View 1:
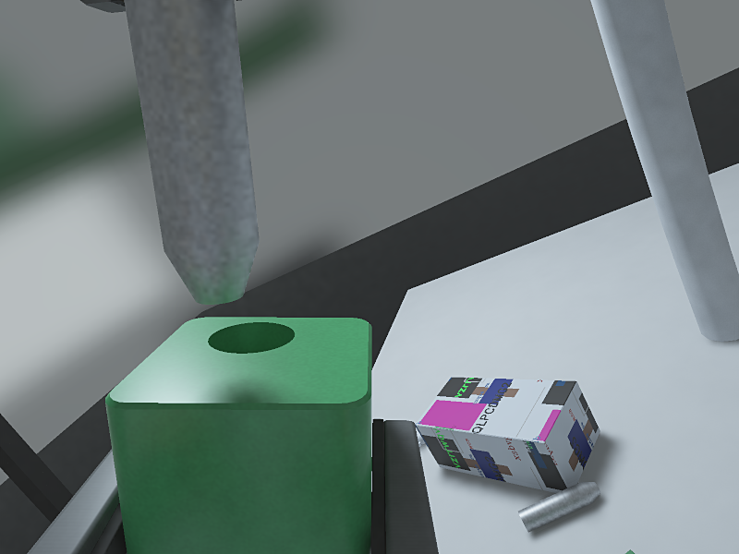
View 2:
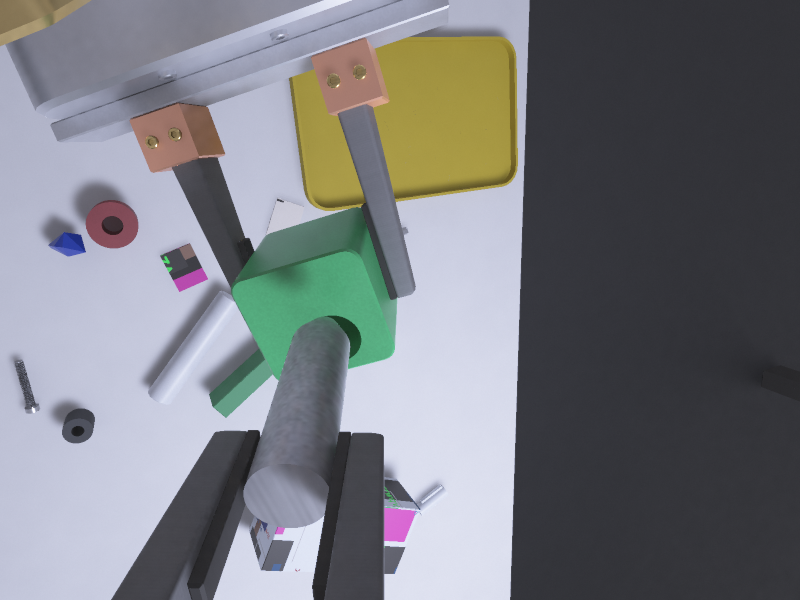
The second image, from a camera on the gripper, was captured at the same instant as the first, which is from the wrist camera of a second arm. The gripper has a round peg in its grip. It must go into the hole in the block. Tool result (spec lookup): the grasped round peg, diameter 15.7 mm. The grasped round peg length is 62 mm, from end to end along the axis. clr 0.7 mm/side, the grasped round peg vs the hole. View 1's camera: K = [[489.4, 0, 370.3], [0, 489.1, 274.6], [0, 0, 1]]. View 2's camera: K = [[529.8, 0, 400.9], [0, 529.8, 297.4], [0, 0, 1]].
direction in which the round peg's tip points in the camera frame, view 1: [0.04, 0.96, 0.27]
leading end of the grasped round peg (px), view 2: (324, 329)
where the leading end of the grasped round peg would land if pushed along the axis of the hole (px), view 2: (330, 309)
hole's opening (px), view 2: (334, 339)
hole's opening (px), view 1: (252, 336)
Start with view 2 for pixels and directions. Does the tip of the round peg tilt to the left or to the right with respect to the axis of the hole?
left
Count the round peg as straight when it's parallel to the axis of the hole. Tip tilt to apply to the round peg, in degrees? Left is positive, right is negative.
-1.6°
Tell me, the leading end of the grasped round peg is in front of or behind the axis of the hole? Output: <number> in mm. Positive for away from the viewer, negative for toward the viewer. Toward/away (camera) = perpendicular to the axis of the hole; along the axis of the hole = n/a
-10.0
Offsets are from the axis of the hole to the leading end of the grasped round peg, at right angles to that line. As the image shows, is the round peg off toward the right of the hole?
No
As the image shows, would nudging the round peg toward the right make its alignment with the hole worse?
No
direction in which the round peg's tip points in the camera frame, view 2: [-0.02, -0.44, 0.90]
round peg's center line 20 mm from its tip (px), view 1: (204, 182)
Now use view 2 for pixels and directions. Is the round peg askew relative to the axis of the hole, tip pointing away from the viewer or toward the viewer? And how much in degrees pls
2.4° away
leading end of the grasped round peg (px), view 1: (219, 297)
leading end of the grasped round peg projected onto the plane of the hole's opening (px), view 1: (224, 357)
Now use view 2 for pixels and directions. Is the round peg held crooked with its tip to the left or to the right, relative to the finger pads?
left
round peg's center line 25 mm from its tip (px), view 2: (313, 379)
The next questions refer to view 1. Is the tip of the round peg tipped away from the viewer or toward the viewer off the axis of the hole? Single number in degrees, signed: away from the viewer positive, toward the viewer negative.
0.3
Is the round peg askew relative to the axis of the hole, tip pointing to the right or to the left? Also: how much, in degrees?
2.8° right
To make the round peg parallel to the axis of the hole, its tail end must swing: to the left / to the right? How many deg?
2.8° right
